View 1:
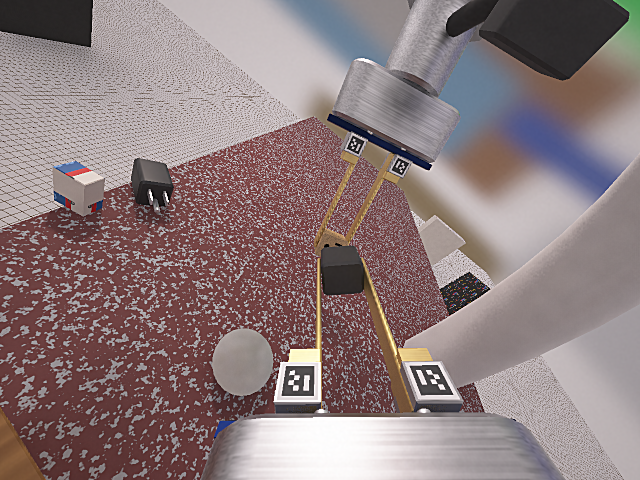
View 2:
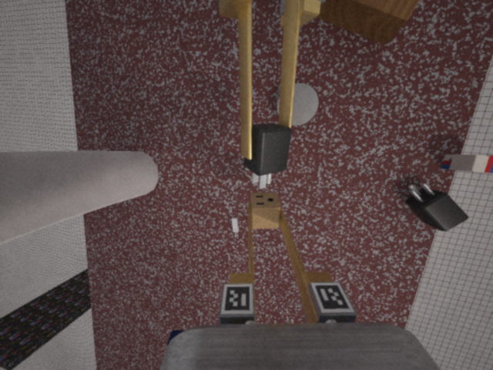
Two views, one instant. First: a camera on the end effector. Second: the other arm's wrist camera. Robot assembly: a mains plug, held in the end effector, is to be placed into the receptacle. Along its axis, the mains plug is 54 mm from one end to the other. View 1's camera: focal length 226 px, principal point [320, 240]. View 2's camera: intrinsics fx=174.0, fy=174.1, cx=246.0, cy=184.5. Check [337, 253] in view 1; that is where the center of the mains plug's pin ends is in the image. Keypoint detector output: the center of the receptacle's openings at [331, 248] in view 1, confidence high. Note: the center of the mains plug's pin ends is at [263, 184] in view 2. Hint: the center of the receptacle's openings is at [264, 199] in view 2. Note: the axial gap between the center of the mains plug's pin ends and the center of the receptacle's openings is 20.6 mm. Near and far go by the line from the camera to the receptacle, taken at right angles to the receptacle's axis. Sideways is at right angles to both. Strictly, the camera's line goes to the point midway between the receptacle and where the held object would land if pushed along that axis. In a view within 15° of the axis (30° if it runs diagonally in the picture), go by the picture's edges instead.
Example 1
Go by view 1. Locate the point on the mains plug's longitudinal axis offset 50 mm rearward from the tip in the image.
[342, 277]
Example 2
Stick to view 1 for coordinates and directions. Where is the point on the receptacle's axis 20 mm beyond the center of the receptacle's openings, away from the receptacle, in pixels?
[334, 254]
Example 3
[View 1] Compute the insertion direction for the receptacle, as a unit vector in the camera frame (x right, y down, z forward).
[-0.07, -0.28, 0.96]
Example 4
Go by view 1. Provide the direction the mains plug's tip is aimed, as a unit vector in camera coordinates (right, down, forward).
[0.00, -0.31, 0.95]
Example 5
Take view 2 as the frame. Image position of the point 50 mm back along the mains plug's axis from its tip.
[267, 130]
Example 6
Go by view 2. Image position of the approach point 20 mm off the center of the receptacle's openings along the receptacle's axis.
[265, 183]
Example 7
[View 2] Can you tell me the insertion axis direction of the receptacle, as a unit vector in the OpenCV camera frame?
[0.03, 0.85, 0.52]
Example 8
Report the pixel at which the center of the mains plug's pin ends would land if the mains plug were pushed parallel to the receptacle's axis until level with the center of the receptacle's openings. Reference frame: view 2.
[262, 201]
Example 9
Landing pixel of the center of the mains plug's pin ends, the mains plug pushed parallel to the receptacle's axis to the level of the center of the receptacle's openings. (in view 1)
[334, 247]
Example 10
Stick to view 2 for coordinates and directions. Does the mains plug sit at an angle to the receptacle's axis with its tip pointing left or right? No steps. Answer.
Left
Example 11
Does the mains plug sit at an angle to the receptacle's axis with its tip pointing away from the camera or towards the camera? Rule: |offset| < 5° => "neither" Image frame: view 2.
neither
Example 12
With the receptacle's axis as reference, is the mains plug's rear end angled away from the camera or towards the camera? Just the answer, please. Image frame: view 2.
Away
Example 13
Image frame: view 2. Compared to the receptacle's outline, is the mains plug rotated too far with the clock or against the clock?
against
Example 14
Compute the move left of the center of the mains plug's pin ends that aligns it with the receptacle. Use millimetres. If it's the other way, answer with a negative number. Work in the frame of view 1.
3.8
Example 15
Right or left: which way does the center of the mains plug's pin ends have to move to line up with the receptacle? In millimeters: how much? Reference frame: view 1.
Left, 3.8 mm
